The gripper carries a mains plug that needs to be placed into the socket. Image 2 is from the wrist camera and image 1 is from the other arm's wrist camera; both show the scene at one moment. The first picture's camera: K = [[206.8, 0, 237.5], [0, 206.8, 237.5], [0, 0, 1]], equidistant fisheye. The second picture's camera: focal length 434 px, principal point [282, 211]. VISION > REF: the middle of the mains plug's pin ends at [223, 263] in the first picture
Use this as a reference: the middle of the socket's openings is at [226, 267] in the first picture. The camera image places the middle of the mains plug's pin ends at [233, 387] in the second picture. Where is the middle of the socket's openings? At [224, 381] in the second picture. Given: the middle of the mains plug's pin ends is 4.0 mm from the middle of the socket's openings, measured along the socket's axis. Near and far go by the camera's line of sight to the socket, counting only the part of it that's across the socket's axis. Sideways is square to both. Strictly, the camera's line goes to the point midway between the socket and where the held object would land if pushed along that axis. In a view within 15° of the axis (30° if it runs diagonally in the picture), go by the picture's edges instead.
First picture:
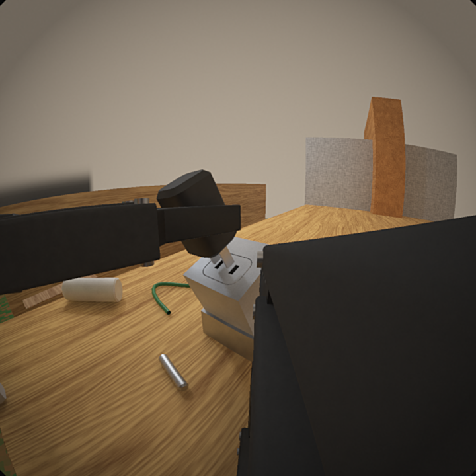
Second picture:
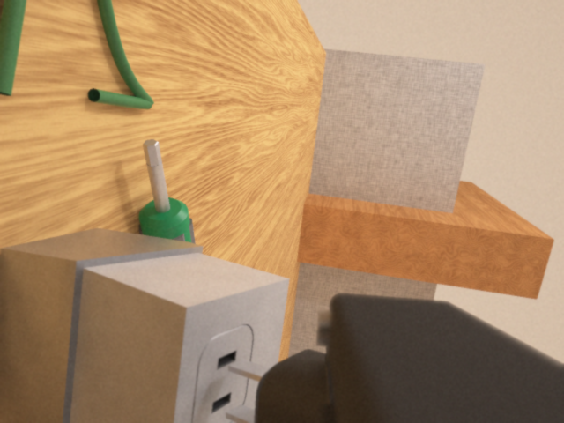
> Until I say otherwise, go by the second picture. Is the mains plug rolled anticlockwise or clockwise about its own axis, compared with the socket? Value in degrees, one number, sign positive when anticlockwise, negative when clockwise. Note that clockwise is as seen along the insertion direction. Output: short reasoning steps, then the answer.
Across its leading end, its midline runs from [232, 413] to [235, 362]
Matched to the socket, that would run from [232, 412] to [234, 362]
So it's rolled about 2° clockwise
Answer: -2

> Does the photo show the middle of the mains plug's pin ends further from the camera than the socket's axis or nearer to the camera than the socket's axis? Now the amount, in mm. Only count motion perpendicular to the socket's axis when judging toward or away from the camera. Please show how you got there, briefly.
The second picture: leading end at [233, 387], socket at [224, 381]
The first picture: leading end at [223, 263], socket at [226, 267]
Let g be the gap along the axis, d the offset away from the second picture's camera, and s the offset downward in the second picture
s ≈ 0.5 mm
In the second picture it looks 3.0 mm out along the axis: 0.85 g + 0.53 d = 3.0
In the first picture it looks -0.7 mm across the axis (right is positive): 1.0 d + 0.04 s = -0.7
Solving: g = 4.0 mm, d = -0.7 mm
Answer: nearer, 0.7 mm

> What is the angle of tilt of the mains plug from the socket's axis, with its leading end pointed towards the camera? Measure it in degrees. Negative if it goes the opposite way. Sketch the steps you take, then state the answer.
If it were straight, the mains plug would be seen about 60° from end-on
It's seen about 55° from end-on
Its back end leans 60 - 55 = 5° nearer to the camera, so its leading end points further from the camera
Answer: -5

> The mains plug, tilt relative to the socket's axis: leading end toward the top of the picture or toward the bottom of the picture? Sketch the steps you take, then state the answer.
Leading end at [233, 387]
20 mm back along its center line: [295, 410]
If it were straight, that would be at [295, 417]
The difference has a component of 5.8 px toward the top of the picture
At about 4.33 px/mm, that's 5.8 / 4.33 = 1.3 mm
Its back end leans asin(1.3 / 20) = 4° that way, so its leading end points toward the bottom of the picture
Answer: down

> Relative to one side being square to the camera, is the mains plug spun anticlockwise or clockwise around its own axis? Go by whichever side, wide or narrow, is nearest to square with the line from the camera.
anticlockwise

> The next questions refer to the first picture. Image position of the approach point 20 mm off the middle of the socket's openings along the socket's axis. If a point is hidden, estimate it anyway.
[216, 242]

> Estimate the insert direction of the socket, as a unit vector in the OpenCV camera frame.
[0.26, 0.80, 0.54]

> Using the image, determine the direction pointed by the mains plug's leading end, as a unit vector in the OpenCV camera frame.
[0.36, 0.79, 0.50]

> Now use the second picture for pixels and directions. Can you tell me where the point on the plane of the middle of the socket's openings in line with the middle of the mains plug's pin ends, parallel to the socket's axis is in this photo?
[222, 382]

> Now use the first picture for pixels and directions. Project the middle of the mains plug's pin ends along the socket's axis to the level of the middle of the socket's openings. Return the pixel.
[225, 267]
